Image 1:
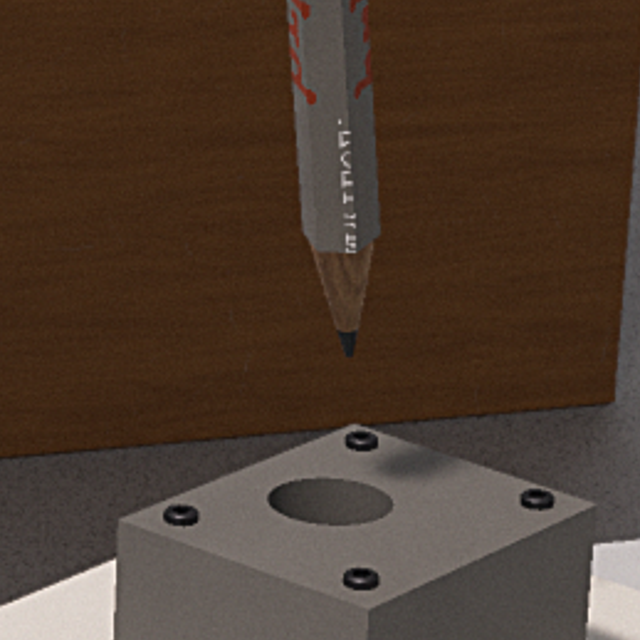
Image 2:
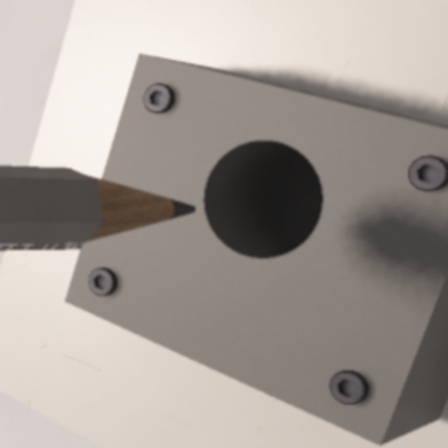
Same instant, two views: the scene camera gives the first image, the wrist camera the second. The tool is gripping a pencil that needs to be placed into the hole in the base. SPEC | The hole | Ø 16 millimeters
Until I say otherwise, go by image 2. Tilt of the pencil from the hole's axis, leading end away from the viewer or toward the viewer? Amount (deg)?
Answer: toward, 17.0°
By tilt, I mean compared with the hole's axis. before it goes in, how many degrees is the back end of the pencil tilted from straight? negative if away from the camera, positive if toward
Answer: -17.0°
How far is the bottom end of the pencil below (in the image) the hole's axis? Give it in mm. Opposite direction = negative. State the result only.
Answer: 1.3
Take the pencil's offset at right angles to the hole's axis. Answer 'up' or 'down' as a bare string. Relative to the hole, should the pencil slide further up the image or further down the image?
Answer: up
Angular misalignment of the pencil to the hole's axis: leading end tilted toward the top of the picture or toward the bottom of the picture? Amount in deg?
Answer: down, 0.5°
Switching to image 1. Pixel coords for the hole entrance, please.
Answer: [330, 501]
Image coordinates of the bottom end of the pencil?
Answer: [349, 355]
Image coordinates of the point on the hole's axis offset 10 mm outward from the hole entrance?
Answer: [334, 427]
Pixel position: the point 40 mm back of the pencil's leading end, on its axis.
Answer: [332, 83]
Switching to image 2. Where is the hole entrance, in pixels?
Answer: [261, 199]
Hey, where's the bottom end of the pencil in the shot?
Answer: [192, 209]
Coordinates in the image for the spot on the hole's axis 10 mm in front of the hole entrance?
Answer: [227, 199]
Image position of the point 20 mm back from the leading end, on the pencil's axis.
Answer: [64, 208]
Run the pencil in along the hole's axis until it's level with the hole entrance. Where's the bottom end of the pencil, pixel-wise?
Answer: [261, 208]
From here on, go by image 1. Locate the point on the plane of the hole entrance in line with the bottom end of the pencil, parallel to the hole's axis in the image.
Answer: [340, 502]
